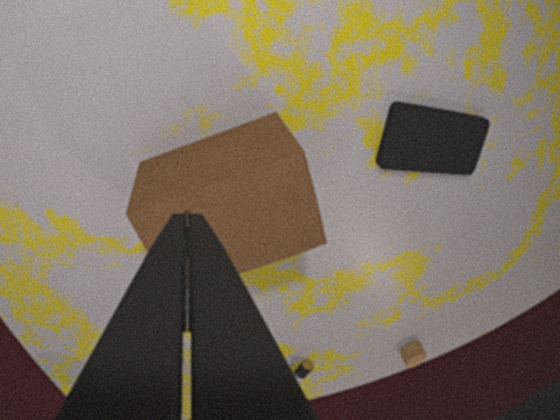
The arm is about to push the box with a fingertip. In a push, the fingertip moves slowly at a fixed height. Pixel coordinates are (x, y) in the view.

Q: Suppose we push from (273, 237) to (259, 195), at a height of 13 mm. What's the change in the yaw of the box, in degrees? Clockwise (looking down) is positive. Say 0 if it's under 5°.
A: -9
